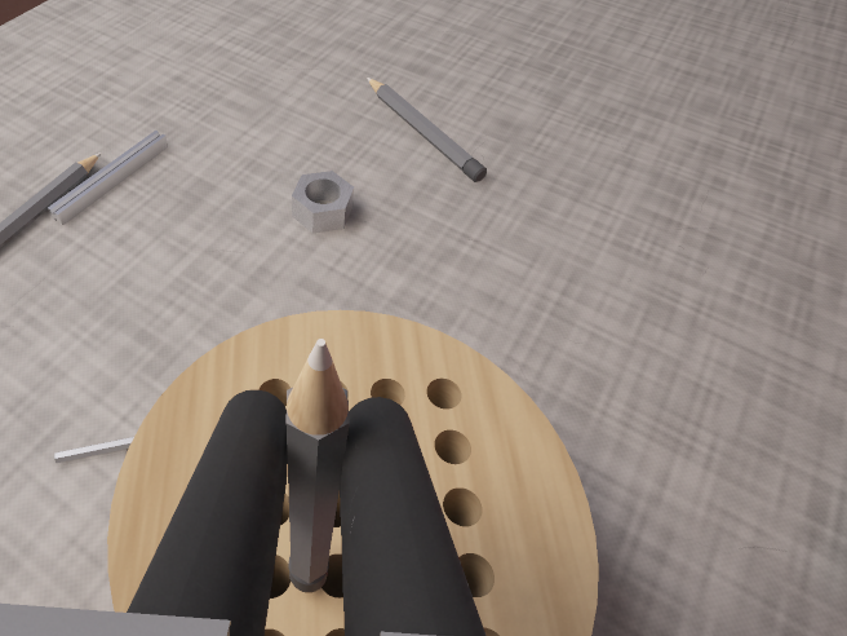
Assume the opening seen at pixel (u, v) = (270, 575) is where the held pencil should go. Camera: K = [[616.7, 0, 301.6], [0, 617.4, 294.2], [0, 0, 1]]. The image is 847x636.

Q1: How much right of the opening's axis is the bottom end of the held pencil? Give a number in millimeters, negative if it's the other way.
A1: 8.5

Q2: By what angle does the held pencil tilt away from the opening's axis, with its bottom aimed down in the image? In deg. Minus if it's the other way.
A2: 0
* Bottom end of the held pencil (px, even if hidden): (308, 572)
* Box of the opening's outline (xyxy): [250, 554, 291, 598]
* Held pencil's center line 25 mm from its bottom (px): (309, 541)
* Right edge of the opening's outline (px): (291, 575)
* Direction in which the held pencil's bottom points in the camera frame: [-0.01, 0.60, 0.80]
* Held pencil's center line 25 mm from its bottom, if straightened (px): (309, 541)
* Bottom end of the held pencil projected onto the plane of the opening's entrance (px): (308, 574)
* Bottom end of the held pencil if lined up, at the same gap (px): (270, 574)
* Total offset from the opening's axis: 8.5 mm
